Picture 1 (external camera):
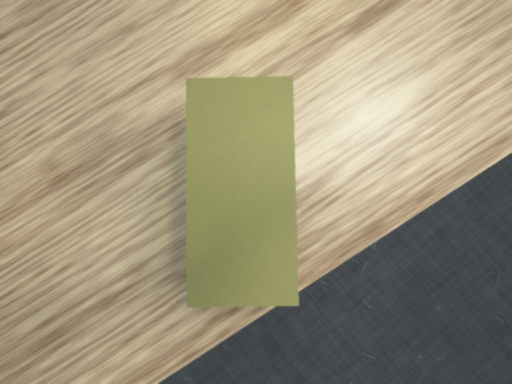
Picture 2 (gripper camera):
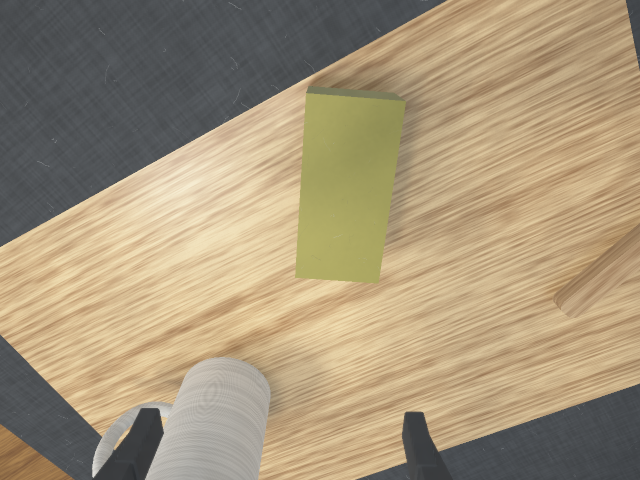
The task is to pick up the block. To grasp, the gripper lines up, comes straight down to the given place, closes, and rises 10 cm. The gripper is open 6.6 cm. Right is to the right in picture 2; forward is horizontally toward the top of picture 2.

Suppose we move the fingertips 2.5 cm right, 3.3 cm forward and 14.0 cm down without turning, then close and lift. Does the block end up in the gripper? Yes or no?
Yes
